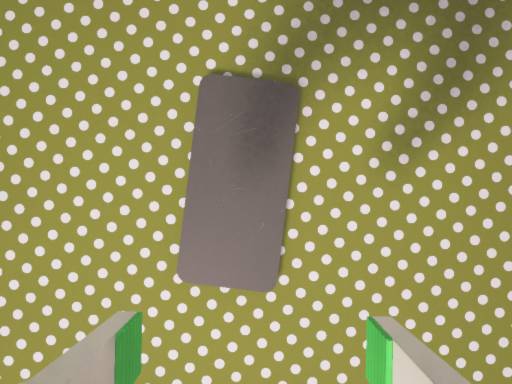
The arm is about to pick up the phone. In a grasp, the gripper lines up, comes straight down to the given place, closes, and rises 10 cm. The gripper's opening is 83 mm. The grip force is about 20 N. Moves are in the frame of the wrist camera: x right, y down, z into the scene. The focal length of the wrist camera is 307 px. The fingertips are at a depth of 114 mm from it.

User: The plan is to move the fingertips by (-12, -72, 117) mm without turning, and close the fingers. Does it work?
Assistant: Yes

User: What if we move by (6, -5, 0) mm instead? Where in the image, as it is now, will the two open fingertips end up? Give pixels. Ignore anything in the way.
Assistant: (159, 328) and (382, 333)

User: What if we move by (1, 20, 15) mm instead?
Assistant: (157, 372) and (355, 376)

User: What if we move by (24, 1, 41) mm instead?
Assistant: (219, 303) and (384, 307)

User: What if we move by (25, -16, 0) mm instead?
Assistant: (208, 299) and (432, 303)
